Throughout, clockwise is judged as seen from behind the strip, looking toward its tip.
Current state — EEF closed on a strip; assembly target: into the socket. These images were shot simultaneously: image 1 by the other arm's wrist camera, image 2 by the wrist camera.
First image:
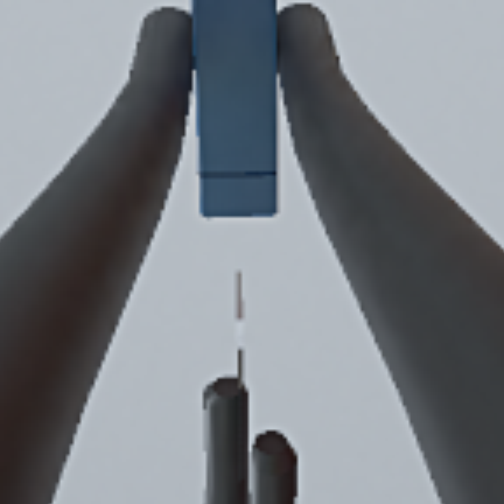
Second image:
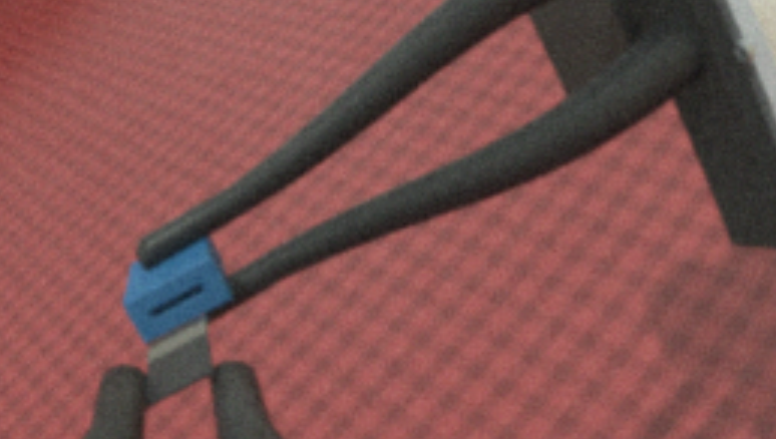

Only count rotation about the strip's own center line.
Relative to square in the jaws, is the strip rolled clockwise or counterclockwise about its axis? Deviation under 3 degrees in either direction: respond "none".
counterclockwise

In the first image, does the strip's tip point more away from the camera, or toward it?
toward

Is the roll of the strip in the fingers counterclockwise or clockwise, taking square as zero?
counterclockwise
